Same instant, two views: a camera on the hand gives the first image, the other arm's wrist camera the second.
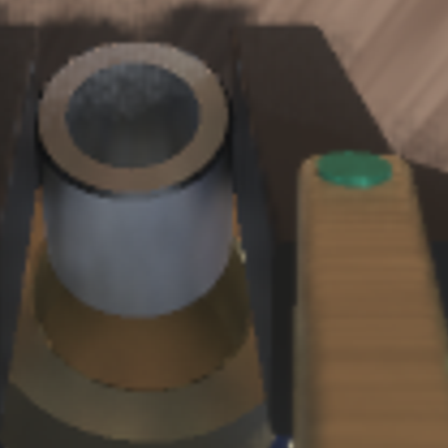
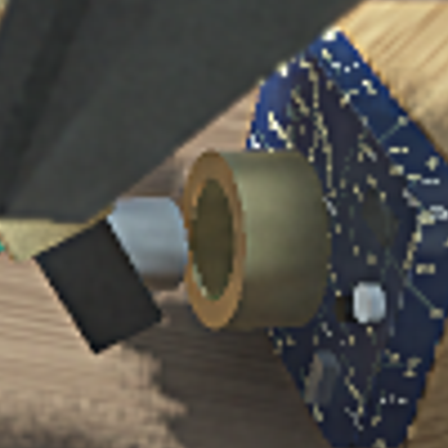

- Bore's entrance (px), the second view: x=210, y=239
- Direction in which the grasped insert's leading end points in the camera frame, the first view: [0.03, 0.69, 0.73]
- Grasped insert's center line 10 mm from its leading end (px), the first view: x=135, y=167
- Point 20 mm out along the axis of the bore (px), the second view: x=94, y=240
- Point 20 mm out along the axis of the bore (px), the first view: x=158, y=155
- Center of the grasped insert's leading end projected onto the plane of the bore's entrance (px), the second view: x=212, y=243
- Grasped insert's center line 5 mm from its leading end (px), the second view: x=138, y=245
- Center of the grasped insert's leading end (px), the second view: x=166, y=243
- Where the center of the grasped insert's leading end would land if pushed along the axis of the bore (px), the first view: x=134, y=284
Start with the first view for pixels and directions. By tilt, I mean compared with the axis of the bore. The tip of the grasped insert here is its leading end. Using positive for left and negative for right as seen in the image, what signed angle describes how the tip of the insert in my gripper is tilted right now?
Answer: -5°
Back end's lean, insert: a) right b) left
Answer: b
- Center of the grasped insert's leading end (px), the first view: x=139, y=236
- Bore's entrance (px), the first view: x=143, y=287
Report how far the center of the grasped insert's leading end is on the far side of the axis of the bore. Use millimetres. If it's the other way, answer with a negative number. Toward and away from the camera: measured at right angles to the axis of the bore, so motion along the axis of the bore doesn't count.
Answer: 0.2
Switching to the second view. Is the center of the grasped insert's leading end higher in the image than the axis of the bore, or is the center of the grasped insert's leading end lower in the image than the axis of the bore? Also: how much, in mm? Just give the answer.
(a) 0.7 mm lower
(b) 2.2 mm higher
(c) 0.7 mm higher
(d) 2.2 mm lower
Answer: a
